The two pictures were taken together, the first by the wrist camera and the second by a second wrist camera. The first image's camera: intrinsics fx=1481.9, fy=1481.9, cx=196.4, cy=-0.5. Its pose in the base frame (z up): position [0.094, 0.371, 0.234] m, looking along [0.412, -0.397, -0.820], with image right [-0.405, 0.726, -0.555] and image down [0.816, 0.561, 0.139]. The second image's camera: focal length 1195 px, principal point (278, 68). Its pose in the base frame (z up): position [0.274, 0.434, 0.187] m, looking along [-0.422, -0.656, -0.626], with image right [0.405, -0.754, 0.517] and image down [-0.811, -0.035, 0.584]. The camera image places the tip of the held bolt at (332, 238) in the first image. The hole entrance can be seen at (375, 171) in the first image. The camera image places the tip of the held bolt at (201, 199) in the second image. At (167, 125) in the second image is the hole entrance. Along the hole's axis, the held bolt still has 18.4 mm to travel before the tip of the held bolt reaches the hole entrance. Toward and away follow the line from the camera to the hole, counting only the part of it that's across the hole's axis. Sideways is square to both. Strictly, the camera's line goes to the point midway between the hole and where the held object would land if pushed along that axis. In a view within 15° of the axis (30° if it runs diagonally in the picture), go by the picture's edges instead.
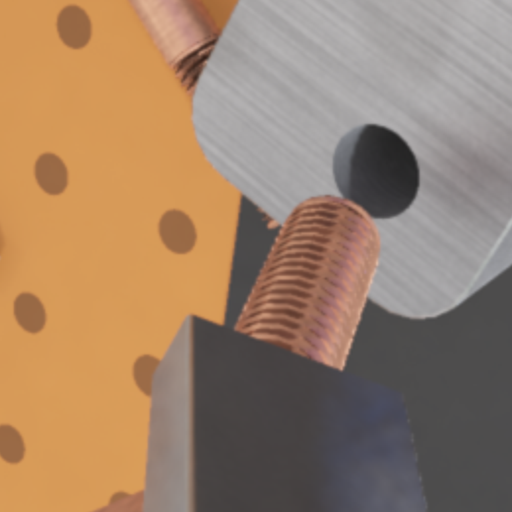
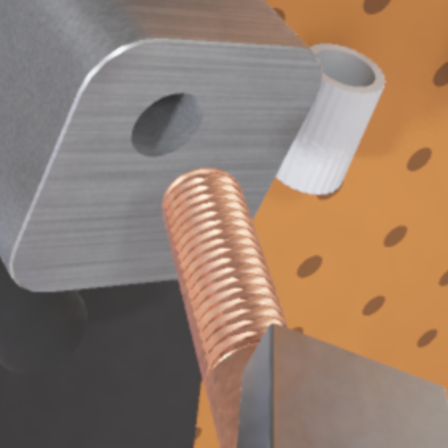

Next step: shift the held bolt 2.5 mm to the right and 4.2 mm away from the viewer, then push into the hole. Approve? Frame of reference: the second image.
No. Swing the held bolt's tail end 12° to the right and 16° away from the viewer, pivoting on its tip. Then make that move, and push it straight in.
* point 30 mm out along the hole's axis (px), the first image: (254, 233)
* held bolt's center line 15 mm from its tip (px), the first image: (306, 304)
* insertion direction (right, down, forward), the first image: [0.56, -0.14, 0.82]
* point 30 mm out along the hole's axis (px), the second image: (266, 257)
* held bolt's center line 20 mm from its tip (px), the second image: (229, 294)
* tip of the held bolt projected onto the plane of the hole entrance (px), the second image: (144, 120)
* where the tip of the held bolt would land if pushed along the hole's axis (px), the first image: (401, 199)
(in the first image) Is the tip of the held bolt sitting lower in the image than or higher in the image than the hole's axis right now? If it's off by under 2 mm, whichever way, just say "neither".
lower
